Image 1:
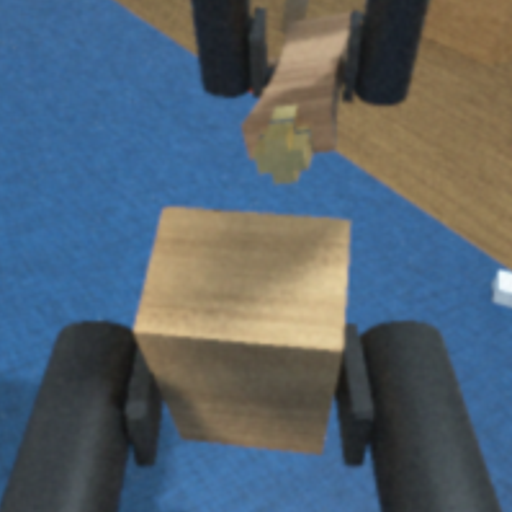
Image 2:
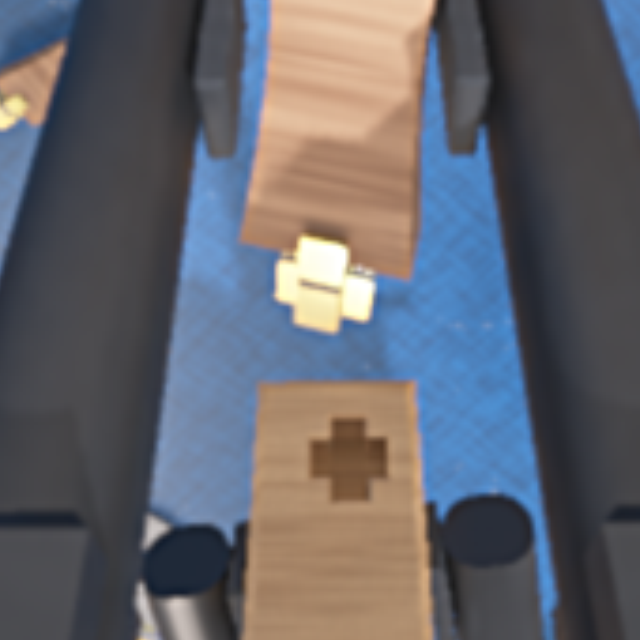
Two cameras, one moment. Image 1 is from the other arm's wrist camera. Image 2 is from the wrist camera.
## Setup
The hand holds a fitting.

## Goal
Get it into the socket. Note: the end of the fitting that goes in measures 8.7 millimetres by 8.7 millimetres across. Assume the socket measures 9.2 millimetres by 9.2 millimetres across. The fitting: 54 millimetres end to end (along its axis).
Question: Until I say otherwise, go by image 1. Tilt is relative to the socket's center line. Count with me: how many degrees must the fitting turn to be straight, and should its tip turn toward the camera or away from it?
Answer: 14 degrees, away from the camera.

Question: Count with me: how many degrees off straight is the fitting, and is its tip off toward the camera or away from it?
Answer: 14 degrees, toward the camera.

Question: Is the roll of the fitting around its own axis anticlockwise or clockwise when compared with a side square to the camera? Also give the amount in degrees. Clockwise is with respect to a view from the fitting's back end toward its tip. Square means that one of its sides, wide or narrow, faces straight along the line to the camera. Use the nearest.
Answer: 29 degrees clockwise

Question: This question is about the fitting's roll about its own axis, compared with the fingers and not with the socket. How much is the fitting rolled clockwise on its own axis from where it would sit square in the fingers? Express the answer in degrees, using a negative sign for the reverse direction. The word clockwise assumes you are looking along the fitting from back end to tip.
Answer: 13

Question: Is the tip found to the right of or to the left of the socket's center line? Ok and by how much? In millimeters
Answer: 1.7 mm left

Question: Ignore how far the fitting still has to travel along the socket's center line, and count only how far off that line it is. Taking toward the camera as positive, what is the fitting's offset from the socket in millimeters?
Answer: -3.9 mm

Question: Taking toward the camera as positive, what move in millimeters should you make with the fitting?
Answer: 3.9 mm

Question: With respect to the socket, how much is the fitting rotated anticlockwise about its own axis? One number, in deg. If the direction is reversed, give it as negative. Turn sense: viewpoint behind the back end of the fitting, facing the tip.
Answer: -14

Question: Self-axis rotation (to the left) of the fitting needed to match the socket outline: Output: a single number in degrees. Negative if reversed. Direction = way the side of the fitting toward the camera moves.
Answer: -14
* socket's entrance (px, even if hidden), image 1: (272, 314)
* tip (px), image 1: (280, 162)
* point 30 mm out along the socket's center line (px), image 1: (292, 150)
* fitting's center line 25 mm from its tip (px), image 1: (304, 92)
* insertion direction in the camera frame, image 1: [-0.13, 0.88, -0.46]
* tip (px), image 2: (326, 294)
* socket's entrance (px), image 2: (348, 457)
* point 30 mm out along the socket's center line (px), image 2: (348, 336)
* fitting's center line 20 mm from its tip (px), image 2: (342, 128)
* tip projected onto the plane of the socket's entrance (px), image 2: (330, 423)
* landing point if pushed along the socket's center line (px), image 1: (258, 326)
